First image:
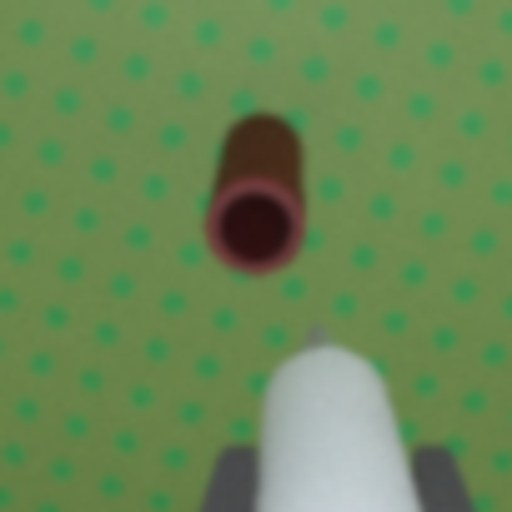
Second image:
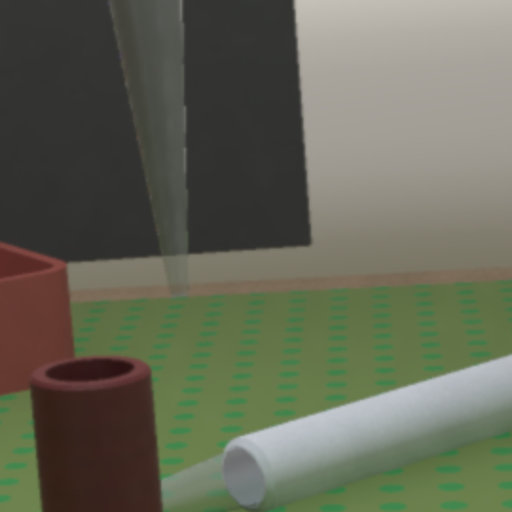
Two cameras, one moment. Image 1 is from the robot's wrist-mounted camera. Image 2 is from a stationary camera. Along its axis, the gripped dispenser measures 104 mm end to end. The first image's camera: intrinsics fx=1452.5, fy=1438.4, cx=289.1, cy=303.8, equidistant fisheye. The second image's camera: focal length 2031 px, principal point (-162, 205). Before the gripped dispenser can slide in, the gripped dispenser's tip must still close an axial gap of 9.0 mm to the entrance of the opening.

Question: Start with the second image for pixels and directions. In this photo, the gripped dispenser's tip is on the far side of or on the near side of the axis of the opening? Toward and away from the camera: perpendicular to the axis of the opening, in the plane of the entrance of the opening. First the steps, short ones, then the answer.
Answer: The second image: leading end at (179, 295), opening at (89, 370)
The first image: leading end at (317, 329), opening at (255, 227)
Let g be the gap along the axis, d the offset away from the second image's camera, and s the offset to the right in the second image
s ≈ 9.5 mm
In the second image it looks 6.6 mm out along the axis: 0.97 g + 0.25 d - 0.01 s = 6.6
In the first image it looks 11.5 mm out along the axis: 0.25 g - 0.96 d + 0.12 s = 11.5
Solving: g = 9.1 mm, d = -8.4 mm
Final answer: Near side
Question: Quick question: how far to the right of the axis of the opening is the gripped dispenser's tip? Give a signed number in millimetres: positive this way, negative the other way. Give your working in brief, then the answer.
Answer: Leading end at (179, 295), opening at (89, 370)
Gap along the axis ≈ 9.0 mm
Pushed straight in, it lands at (186, 384)
Its miss has a component of 95.7 px right
Scale that way ≈ 10.06 px/mm
Offset = 95.7 / 10.06 = 9.5 mm
Final answer: 9.5
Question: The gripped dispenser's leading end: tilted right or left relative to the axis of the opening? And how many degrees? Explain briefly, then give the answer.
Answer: Leading end at (179, 295)
20 mm back along its center line: (156, 90)
If it were straight, that would be at (162, 91)
The difference has a component of 6.1 px left
At about 10.5 px/mm, that's 6.1 / 10.5 = 0.6 mm
Its back end leans asin(0.6 / 20) = 2° that way, so its leading end points right
Final answer: 2° right
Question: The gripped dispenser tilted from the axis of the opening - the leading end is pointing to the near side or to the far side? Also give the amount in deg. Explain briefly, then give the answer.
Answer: If it were straight, the gripped dispenser would be seen about 77° from end-on
It's seen about 85° from end-on
Its back end leans 85 - 77 = 8° to the far side, so its leading end points to the near side
Final answer: 8° to the near side
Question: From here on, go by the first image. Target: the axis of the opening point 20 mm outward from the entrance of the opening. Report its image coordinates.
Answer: (251, 273)
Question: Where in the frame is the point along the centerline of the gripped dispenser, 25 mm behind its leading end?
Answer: (322, 374)
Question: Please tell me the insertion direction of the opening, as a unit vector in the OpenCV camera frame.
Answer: [0.00, -0.30, 0.95]
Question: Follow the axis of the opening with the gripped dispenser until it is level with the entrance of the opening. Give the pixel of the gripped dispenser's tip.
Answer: (316, 306)
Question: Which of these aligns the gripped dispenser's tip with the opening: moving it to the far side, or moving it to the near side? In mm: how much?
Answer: 10.2 mm to the near side
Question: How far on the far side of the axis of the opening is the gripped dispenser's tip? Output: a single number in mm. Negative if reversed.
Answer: 10.2
